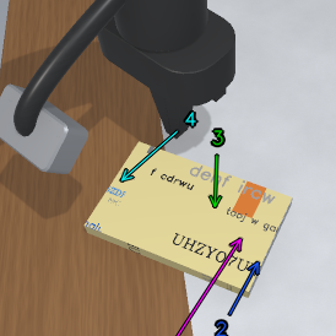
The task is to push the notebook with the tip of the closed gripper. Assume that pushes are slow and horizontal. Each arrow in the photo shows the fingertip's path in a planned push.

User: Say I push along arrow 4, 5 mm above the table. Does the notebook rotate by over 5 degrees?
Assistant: Yes
